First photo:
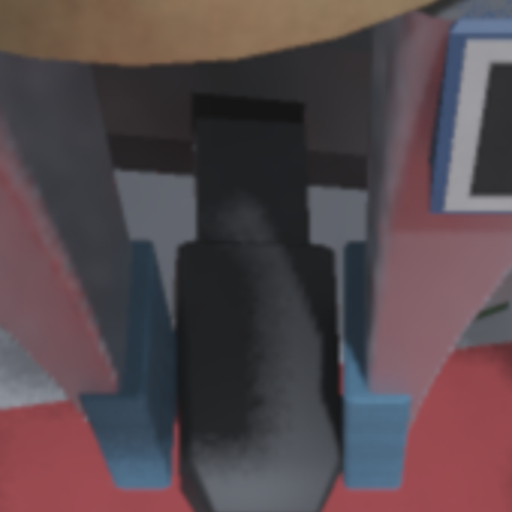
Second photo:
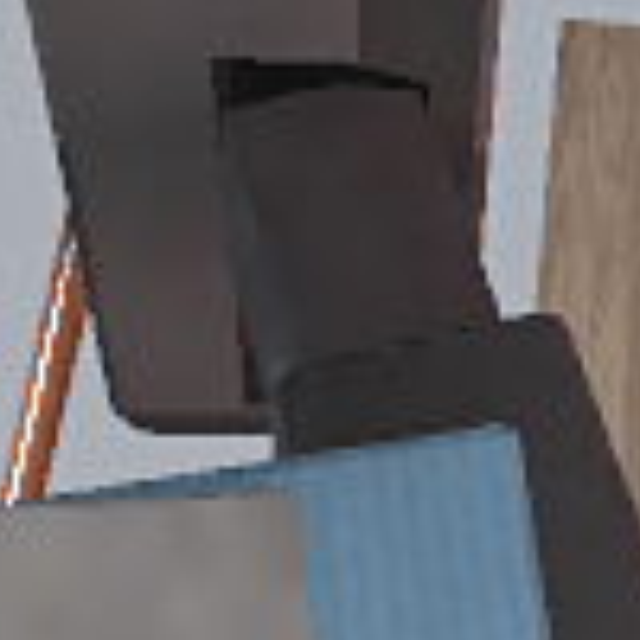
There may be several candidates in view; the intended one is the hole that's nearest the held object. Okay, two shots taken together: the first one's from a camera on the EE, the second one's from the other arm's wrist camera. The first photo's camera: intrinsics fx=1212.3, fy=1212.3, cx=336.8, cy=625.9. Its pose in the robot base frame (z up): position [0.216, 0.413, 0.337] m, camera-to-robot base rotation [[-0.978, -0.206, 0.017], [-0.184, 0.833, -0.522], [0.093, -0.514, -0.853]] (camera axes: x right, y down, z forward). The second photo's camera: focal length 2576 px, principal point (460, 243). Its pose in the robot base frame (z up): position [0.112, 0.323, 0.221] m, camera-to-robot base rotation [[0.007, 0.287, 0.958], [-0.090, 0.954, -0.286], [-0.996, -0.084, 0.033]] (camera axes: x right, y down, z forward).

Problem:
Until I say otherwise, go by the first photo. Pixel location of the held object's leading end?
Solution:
(247, 142)
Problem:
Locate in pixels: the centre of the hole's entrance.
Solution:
(246, 132)
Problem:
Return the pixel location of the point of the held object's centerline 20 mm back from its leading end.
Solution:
(252, 287)
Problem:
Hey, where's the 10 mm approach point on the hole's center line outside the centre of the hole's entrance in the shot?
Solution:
(245, 189)
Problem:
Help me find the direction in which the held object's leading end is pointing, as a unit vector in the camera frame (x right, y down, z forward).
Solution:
[-0.05, -0.99, 0.15]
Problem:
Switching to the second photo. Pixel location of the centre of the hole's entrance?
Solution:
(321, 131)
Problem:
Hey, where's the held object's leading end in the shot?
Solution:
(318, 162)
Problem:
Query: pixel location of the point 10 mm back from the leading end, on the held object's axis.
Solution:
(369, 315)
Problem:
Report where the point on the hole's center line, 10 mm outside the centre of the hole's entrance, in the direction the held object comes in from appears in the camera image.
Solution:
(318, 296)
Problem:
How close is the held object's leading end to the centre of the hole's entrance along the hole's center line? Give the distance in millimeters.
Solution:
2 mm
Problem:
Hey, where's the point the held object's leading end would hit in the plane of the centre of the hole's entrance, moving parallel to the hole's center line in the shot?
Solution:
(319, 131)
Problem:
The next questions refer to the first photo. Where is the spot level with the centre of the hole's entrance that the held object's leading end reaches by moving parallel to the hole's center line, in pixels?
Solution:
(247, 132)
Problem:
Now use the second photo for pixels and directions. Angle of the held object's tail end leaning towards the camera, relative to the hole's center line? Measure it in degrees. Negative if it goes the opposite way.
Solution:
5
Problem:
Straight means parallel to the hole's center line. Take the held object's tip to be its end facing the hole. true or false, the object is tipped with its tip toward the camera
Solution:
false
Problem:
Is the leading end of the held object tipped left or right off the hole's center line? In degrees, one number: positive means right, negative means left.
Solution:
-16
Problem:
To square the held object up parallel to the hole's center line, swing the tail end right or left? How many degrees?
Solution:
16 deg left
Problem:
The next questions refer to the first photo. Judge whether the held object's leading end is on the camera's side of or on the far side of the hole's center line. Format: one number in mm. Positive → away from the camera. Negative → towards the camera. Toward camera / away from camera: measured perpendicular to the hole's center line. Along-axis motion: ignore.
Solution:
0
